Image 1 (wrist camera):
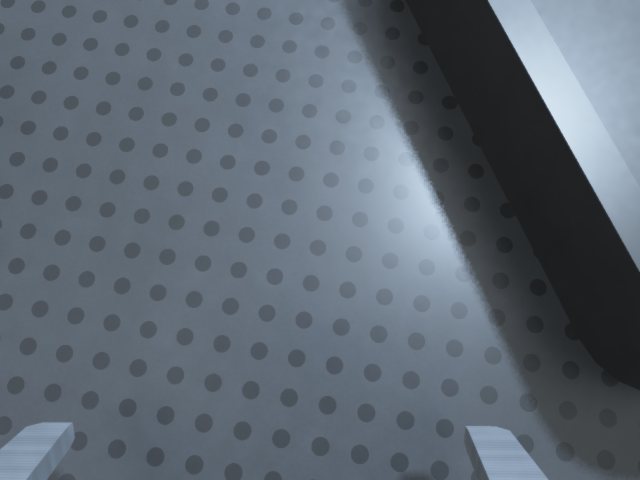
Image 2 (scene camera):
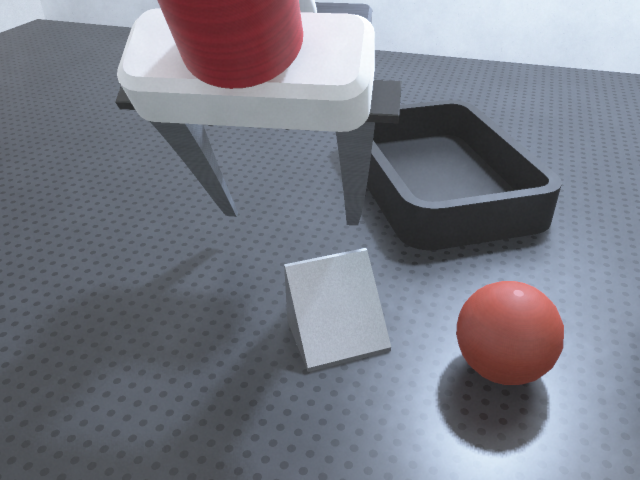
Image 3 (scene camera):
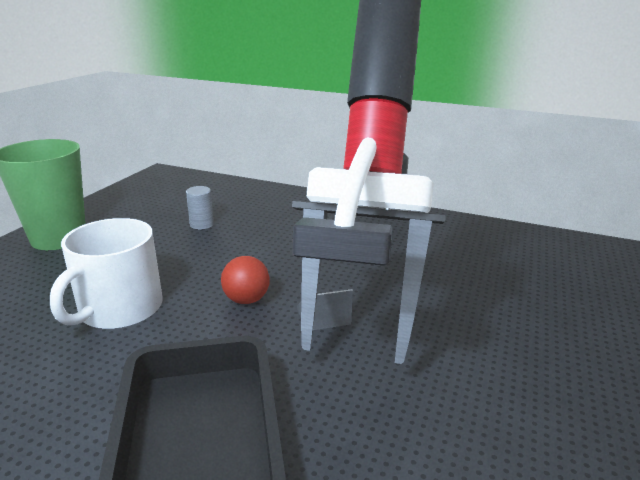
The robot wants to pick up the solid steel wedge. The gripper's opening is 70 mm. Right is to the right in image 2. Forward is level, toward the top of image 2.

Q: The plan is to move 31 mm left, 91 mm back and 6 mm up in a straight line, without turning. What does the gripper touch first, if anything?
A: The solid steel wedge
